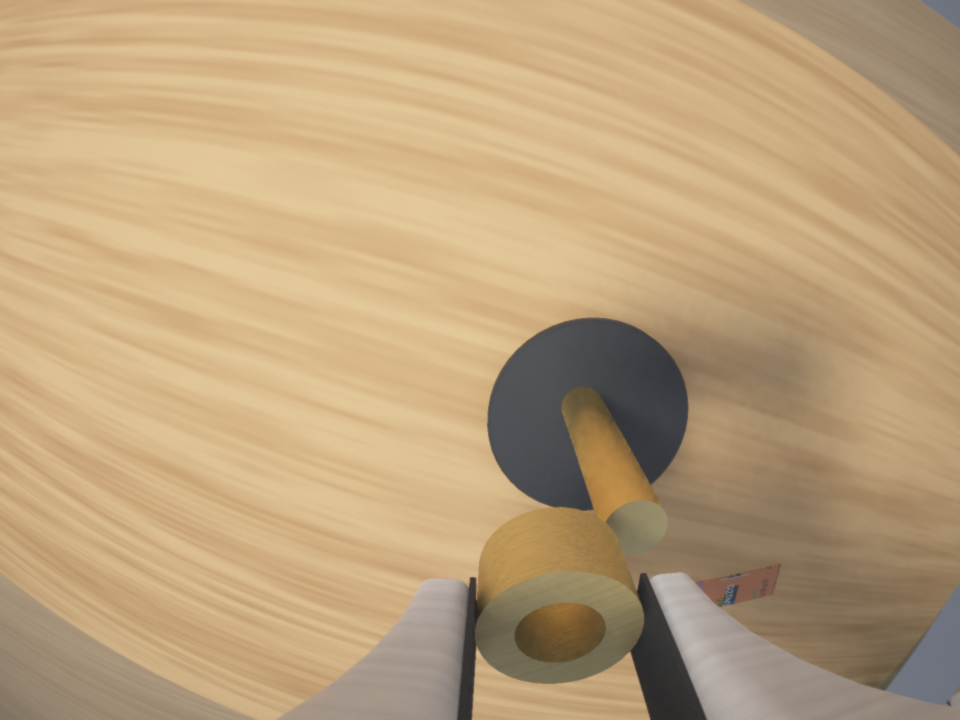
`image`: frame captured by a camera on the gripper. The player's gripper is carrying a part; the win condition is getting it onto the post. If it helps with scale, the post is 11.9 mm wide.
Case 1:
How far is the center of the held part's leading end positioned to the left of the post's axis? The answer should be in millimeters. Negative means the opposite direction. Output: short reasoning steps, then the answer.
Leading end at (551, 565), post at (635, 528)
Gap along the axis ≈ 5.6 mm
Pushed straight on, it lands at (548, 545)
Its miss has a component of 88.8 px left
Scale that way ≈ 5.78 px/mm
Offset = 88.8 / 5.78 = 15.4 mm
Answer: 15.4

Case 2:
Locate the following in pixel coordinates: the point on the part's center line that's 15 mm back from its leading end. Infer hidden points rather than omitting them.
(559, 630)

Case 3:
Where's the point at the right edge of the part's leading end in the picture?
(620, 545)

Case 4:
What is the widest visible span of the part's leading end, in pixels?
143 px

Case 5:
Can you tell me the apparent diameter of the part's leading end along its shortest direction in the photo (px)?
107 px

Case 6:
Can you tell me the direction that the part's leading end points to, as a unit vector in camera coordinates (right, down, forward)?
[0.04, -0.27, 0.96]

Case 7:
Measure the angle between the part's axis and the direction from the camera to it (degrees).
40 degrees

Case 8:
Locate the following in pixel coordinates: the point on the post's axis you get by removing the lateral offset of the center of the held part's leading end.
(643, 547)

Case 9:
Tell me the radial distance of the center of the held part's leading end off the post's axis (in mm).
15.5 mm
